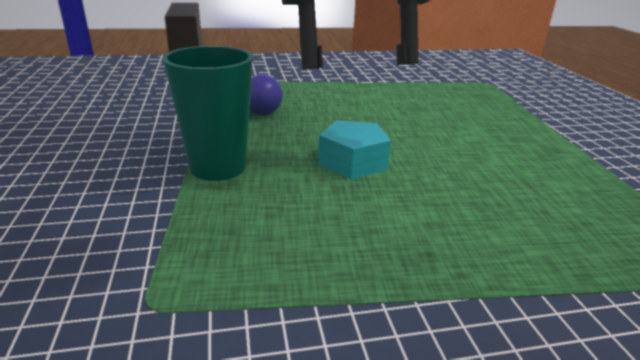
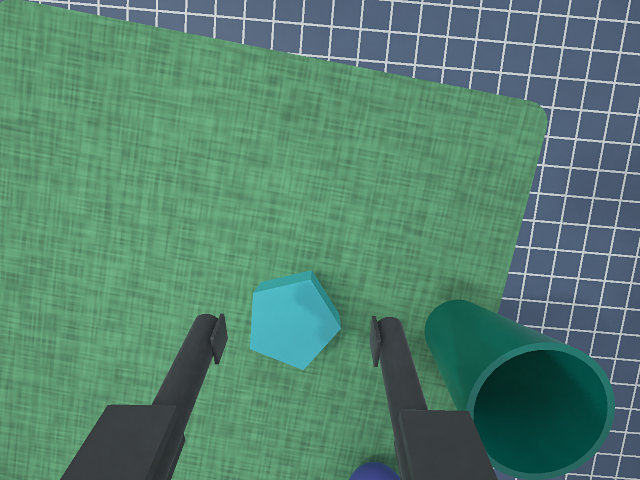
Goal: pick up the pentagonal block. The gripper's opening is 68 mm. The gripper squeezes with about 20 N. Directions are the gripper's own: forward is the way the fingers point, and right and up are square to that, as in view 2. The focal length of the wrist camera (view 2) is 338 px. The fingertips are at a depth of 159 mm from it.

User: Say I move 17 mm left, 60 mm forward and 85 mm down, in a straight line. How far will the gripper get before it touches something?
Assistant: All the way
